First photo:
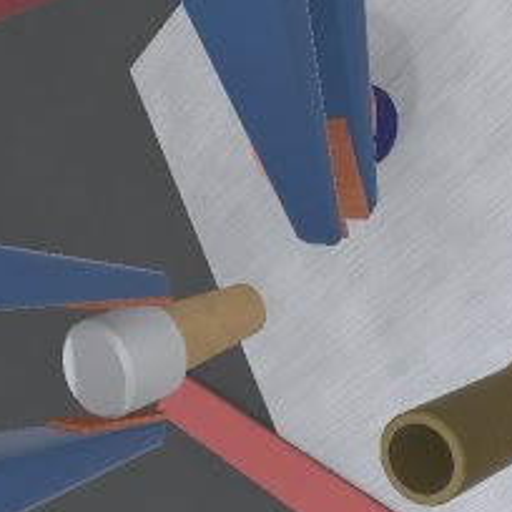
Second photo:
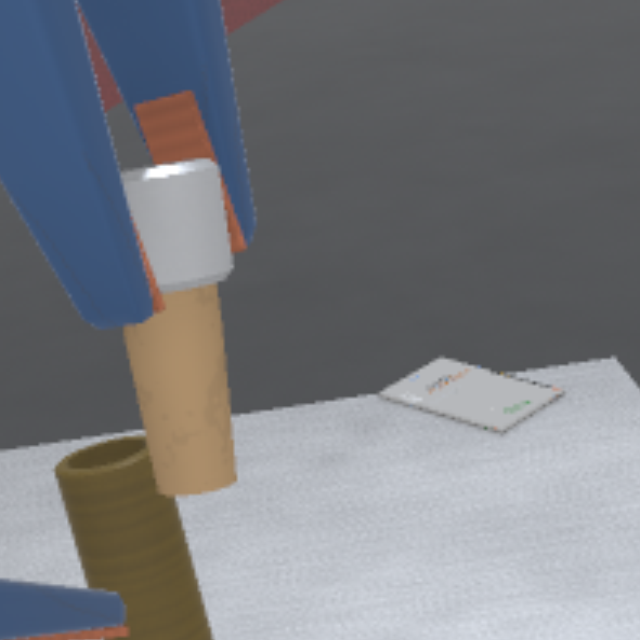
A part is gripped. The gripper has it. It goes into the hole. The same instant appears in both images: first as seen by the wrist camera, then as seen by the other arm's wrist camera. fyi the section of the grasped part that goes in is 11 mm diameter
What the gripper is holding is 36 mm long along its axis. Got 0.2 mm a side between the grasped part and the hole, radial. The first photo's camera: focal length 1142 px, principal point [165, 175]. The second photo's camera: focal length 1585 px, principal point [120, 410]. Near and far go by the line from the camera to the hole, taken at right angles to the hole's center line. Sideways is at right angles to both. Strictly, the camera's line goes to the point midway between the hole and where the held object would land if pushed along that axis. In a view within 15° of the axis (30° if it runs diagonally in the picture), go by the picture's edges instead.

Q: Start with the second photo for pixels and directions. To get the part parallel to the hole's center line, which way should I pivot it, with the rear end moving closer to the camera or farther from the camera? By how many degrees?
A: closer, 4°
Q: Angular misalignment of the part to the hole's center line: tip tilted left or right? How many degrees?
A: left, 6°
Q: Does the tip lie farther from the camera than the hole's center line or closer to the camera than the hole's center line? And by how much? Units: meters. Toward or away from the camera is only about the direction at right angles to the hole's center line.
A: closer, 0.037 m
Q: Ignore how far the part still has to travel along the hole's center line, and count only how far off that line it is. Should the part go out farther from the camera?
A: Yes
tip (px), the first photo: [245, 308]
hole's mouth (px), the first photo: [420, 459]
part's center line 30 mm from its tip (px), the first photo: [123, 359]
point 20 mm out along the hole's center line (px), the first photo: [353, 493]
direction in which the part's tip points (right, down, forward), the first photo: [0.67, -0.17, 0.72]
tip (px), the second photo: [197, 485]
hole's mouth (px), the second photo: [106, 453]
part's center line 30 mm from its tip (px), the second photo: [156, 225]
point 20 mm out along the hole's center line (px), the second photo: [68, 315]
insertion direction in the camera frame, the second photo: [0.26, 0.94, 0.23]
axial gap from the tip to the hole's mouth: 0.003 m
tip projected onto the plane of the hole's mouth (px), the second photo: [204, 511]
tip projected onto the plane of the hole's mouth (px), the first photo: [256, 306]
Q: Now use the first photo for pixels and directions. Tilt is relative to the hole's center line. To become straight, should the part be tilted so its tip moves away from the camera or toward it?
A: It should be tilted so its tip moves away from the camera.
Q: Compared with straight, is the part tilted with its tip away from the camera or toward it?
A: It's tilted with its tip toward the camera.
